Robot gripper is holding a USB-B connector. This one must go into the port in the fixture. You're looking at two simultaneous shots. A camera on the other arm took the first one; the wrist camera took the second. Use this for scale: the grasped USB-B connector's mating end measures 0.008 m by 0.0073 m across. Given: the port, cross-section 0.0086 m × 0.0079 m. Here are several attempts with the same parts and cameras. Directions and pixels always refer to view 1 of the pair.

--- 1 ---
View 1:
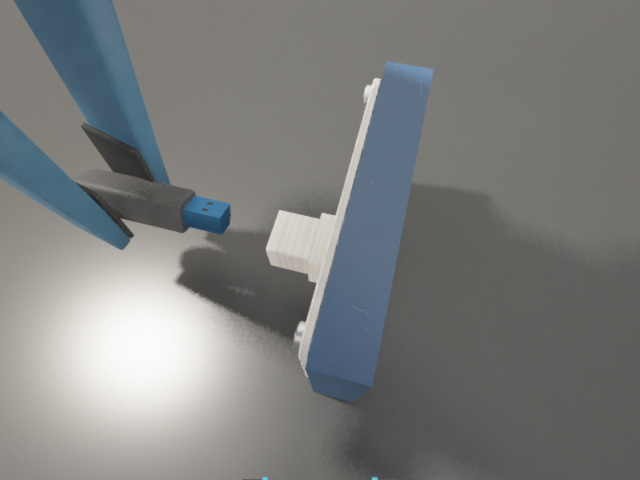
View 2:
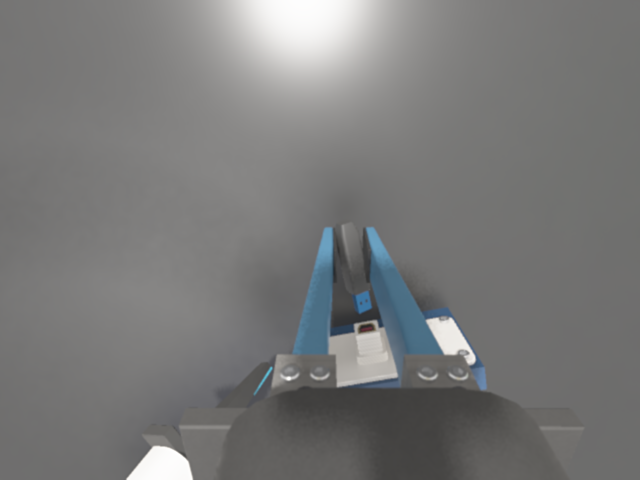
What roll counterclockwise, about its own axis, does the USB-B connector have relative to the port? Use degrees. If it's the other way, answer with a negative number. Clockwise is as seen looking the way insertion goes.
26
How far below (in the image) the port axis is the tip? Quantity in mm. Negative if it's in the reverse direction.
-2
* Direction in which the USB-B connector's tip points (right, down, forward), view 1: [0.97, 0.22, -0.12]

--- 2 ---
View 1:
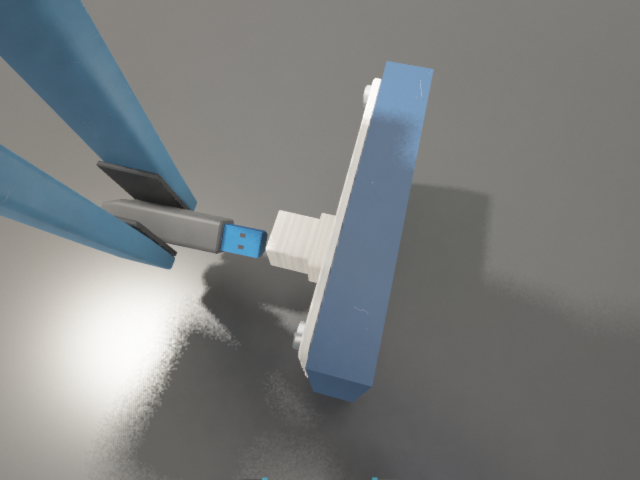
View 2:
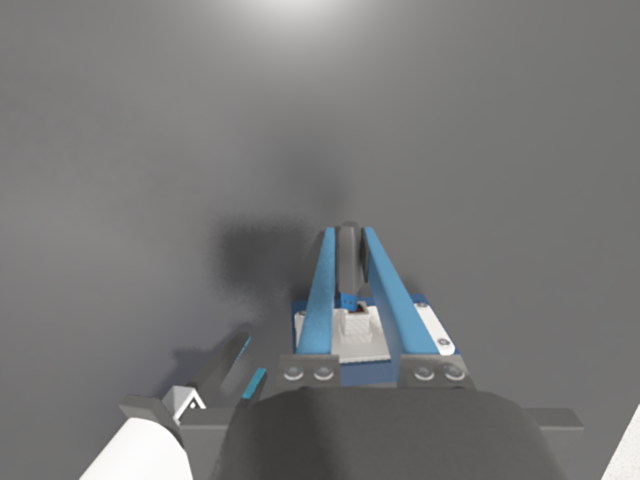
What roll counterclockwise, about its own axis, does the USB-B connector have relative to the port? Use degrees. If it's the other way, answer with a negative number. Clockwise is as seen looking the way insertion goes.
-31
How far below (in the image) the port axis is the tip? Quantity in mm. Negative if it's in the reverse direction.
3
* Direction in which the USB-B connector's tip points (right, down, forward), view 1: [0.97, 0.20, -0.11]

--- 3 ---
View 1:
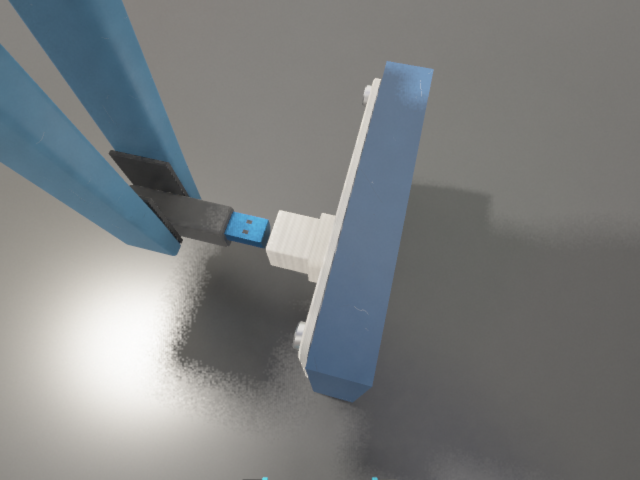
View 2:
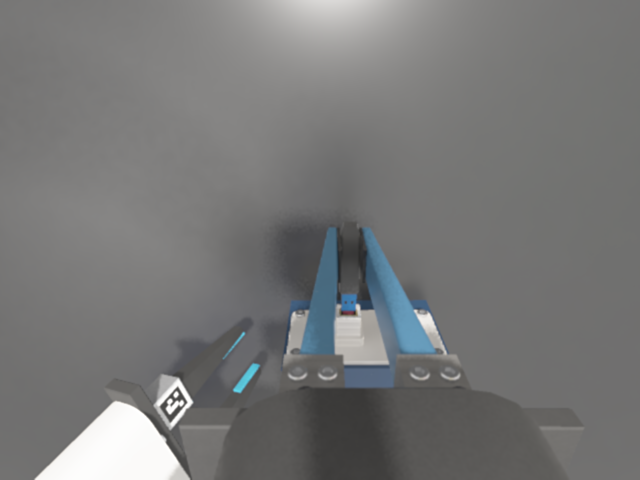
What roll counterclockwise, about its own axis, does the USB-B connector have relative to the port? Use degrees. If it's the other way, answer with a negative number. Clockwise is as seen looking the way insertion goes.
0
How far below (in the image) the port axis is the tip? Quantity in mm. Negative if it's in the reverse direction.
0
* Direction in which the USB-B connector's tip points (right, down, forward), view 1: [0.97, 0.22, -0.12]

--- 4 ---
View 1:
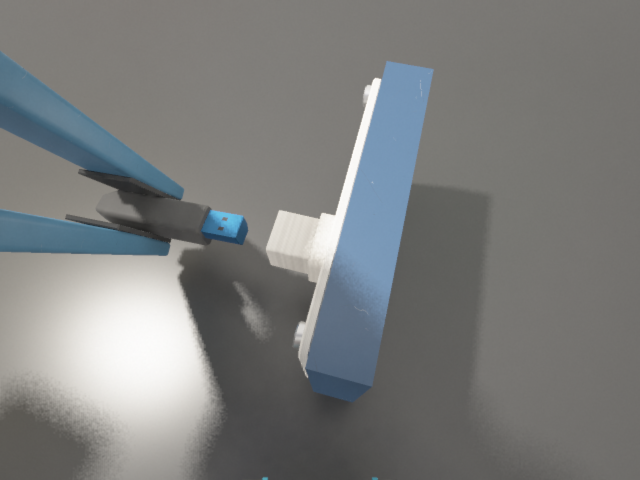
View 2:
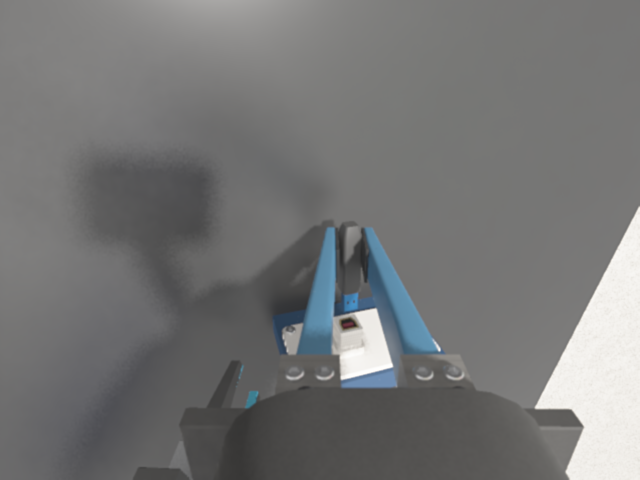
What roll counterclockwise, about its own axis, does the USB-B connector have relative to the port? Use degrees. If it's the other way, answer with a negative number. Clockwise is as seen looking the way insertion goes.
2
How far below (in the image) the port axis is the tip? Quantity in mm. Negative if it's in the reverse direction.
1
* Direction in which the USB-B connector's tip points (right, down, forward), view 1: [0.96, 0.18, -0.21]
